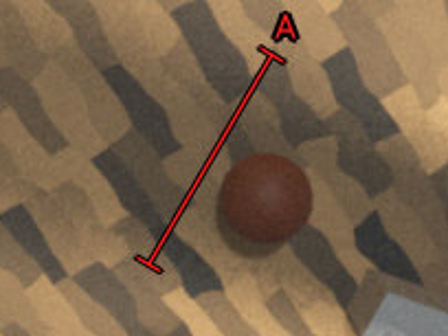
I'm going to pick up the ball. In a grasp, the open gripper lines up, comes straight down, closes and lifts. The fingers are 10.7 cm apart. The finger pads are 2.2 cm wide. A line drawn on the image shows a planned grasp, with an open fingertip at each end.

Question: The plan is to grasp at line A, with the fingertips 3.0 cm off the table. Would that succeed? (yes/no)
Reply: no
